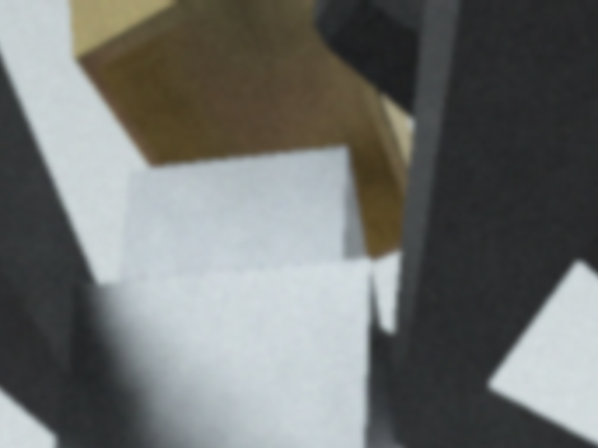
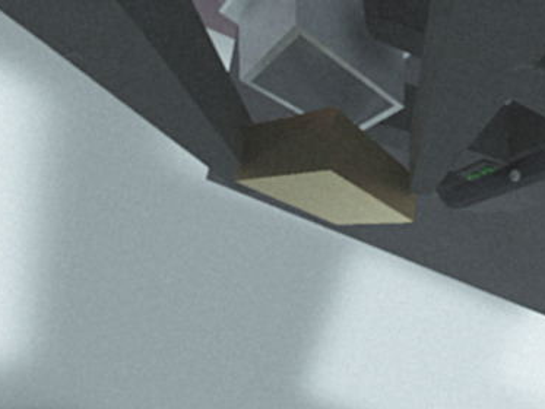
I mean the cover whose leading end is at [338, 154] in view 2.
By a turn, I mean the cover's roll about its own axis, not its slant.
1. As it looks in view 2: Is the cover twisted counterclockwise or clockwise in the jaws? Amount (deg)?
31° counterclockwise
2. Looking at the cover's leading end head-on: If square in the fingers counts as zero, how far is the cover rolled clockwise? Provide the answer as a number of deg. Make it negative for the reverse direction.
31
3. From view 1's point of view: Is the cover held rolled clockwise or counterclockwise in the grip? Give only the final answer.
Clockwise
